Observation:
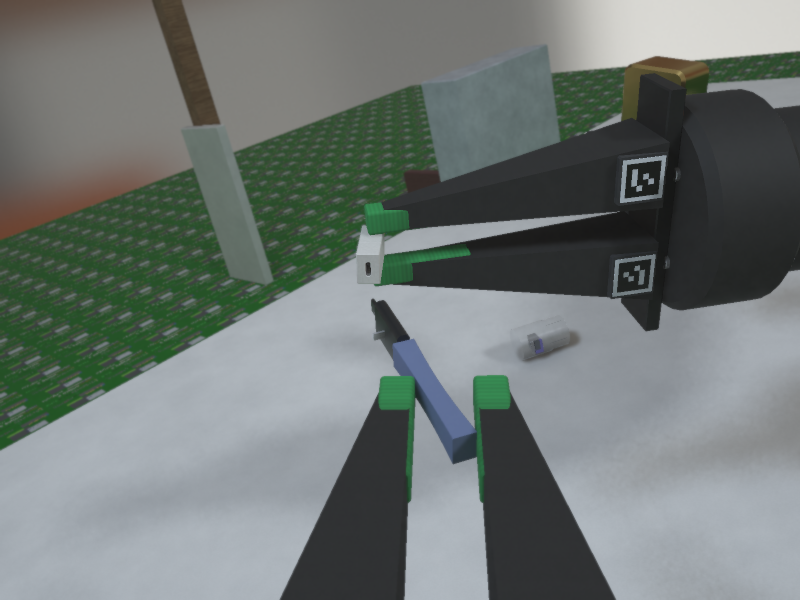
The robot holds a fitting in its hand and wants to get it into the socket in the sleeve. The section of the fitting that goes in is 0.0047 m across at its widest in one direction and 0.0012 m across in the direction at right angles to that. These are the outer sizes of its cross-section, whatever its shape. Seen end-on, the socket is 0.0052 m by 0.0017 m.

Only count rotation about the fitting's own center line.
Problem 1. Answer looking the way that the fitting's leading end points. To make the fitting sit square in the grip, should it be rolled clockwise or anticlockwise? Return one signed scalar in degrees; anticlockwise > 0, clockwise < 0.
1
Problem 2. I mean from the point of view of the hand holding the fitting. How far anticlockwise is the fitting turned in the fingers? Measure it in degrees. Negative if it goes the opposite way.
-1
